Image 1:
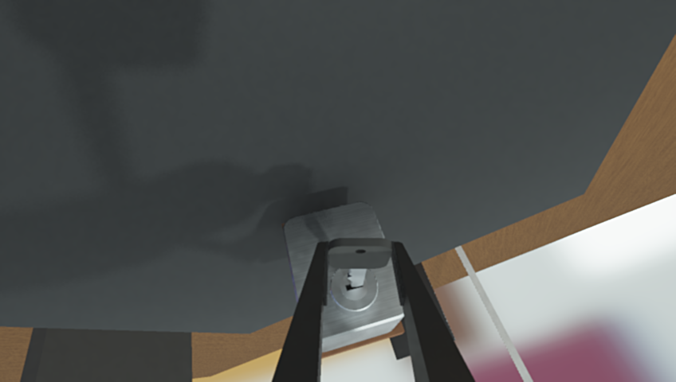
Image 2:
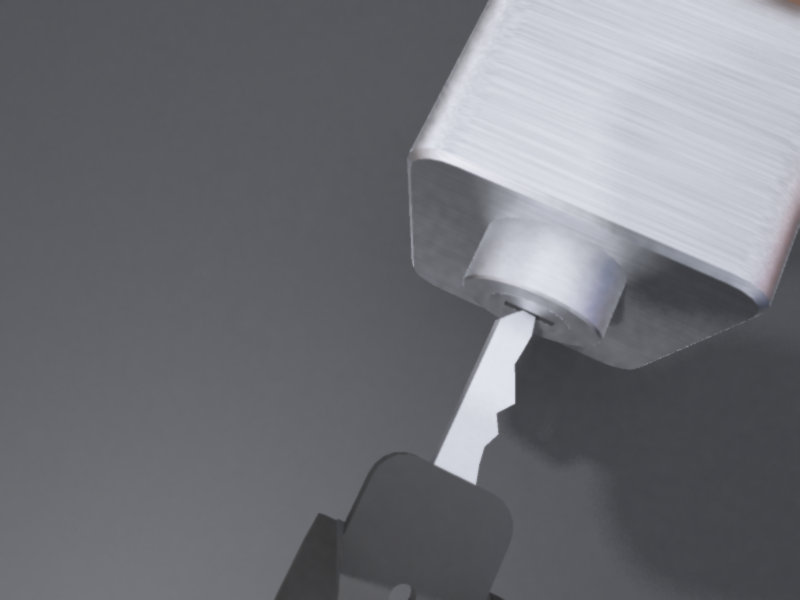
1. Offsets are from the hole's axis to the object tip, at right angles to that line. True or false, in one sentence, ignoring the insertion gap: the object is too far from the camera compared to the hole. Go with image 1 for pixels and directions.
True, it is too far from the camera.
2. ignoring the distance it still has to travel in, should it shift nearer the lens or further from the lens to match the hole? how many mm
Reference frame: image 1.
nearer the lens, 1 mm
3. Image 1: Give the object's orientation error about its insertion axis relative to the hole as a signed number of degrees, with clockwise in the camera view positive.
15°
